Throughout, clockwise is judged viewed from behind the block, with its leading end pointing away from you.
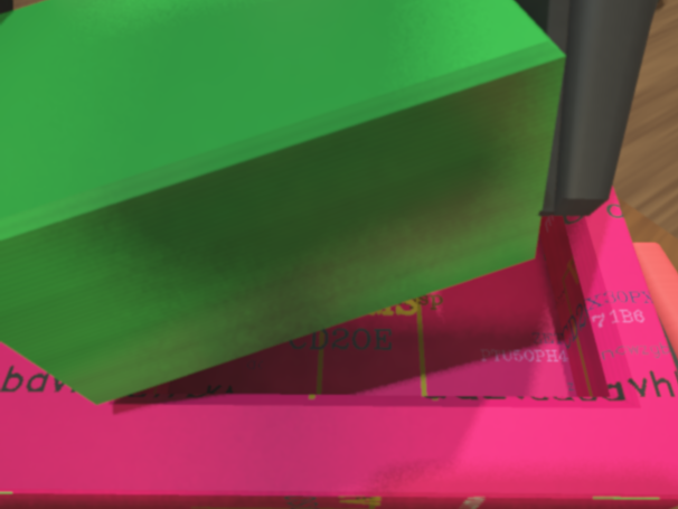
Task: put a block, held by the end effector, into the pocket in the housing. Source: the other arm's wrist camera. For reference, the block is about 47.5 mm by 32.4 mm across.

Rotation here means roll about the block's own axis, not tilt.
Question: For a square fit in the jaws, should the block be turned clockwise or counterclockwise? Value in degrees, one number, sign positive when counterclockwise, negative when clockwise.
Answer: -15
